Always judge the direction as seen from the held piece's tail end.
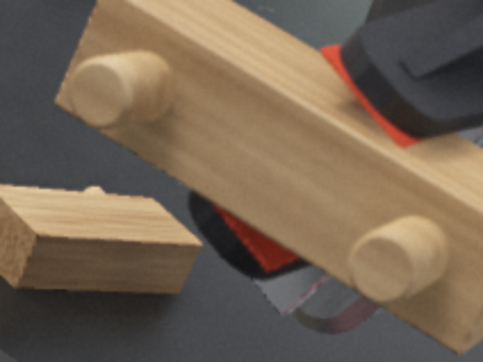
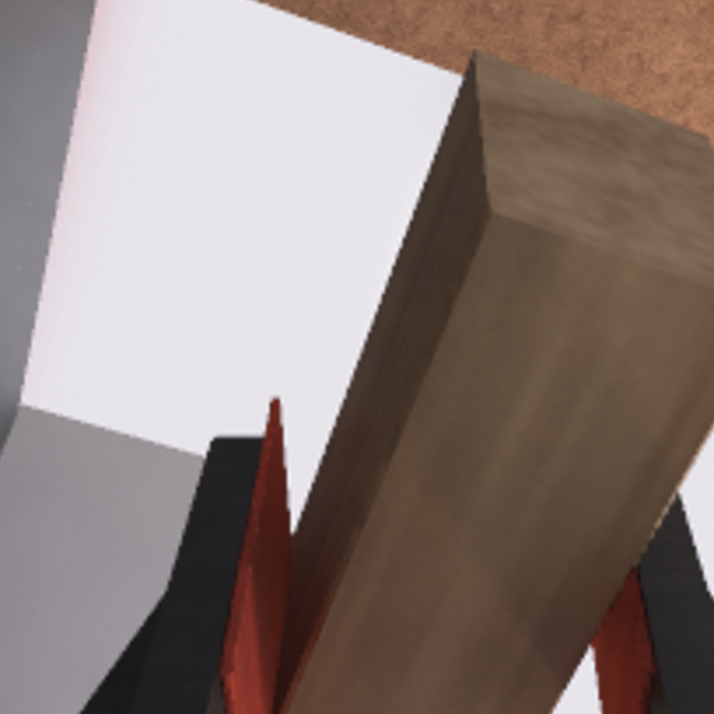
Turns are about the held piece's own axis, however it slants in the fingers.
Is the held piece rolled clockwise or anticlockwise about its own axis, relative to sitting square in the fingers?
clockwise
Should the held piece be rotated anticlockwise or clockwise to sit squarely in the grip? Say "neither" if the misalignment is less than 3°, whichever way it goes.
anticlockwise
